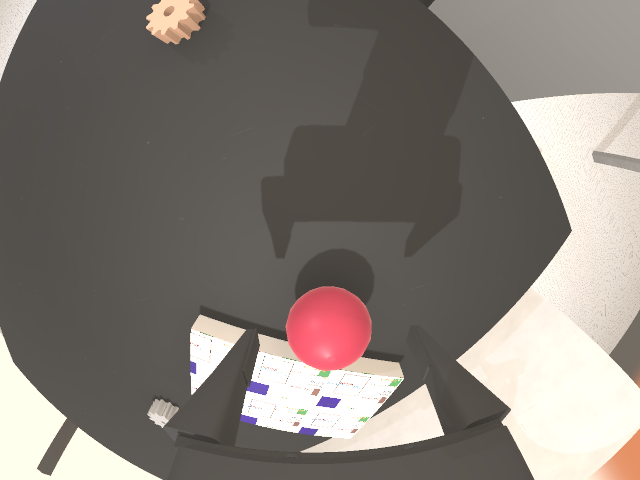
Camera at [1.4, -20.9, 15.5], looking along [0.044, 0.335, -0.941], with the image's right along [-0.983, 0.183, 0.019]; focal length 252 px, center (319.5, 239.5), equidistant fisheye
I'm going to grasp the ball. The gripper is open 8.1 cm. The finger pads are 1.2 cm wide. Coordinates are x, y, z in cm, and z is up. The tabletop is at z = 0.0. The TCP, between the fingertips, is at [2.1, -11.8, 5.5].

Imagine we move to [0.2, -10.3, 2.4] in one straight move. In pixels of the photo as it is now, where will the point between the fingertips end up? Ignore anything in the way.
[363, 319]

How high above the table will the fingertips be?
2.4 cm

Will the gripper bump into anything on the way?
Yes.
